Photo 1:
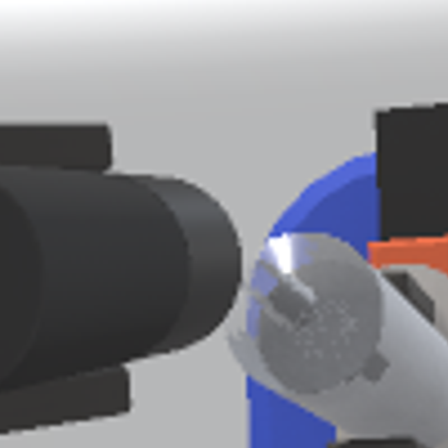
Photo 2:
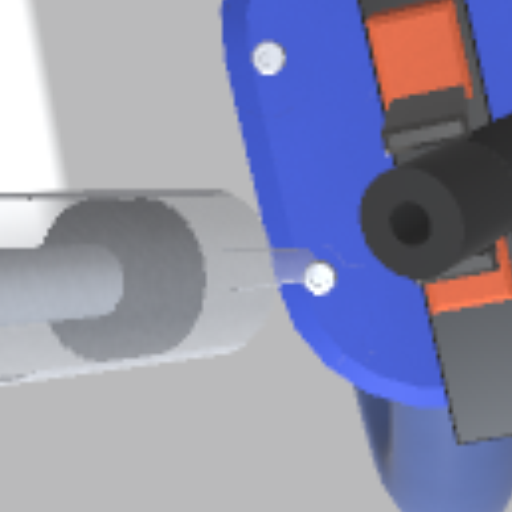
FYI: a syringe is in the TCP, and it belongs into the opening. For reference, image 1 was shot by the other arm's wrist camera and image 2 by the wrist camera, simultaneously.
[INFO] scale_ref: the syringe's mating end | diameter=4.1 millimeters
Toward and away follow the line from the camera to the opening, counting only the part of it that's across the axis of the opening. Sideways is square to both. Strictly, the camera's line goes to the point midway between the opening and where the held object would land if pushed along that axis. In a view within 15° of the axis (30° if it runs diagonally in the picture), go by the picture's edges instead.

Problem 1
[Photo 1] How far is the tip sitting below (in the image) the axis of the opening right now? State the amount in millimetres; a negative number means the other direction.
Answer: 2
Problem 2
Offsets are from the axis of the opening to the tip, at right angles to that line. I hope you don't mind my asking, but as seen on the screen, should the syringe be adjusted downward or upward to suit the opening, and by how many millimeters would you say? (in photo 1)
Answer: Upward, 2 mm
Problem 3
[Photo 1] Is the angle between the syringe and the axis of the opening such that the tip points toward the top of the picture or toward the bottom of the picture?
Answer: Up
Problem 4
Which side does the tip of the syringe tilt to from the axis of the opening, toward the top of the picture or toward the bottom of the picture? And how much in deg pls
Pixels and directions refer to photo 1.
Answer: 14° up
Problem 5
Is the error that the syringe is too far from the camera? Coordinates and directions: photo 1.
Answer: No
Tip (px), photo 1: [260, 279]
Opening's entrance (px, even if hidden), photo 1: [157, 264]
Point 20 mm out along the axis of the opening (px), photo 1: [233, 258]
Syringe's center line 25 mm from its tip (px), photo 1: [328, 332]
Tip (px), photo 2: [303, 264]
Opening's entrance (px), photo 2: [410, 223]
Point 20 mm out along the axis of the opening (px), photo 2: [310, 276]
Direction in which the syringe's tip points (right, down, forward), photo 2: [0.67, 0.00, 0.74]
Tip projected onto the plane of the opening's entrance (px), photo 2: [418, 204]
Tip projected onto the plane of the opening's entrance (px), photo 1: [179, 290]
